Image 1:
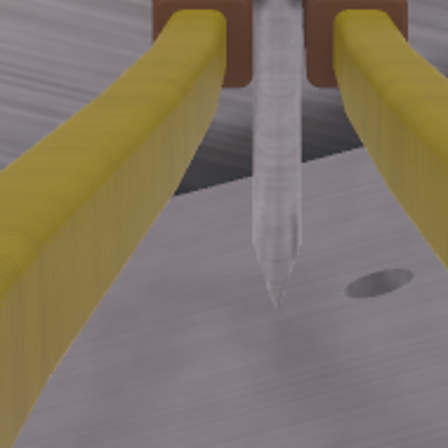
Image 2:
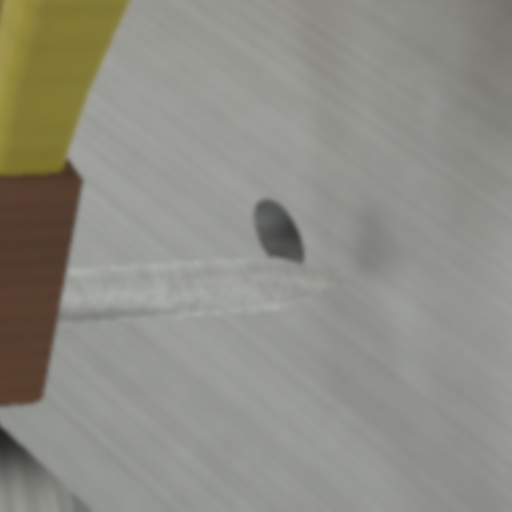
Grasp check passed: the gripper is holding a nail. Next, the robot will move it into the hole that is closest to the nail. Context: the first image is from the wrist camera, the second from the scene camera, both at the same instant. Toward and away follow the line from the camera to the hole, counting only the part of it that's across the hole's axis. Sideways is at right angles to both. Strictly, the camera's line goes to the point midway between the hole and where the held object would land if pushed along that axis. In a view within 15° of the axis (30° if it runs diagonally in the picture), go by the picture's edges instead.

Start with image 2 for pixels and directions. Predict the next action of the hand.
Swing the nail's rear end 20 degrees toward the bottom of the picture, pivoting on its leading end. Shift the nail 6 mm toward the top of the picture and 9 mm away from the viewer. Then push it straight in.
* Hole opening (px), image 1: [378, 283]
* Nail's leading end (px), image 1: [276, 306]
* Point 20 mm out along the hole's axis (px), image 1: [326, 90]
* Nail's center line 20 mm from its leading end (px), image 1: [277, 120]
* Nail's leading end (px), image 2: [343, 278]
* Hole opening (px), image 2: [278, 235]
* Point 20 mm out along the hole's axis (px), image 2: [100, 322]
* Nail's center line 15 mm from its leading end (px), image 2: [188, 289]
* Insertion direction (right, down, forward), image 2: [0.81, -0.32, 0.48]
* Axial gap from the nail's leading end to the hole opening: 1 mm
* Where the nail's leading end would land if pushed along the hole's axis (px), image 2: [351, 274]
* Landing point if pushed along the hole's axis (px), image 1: [279, 315]
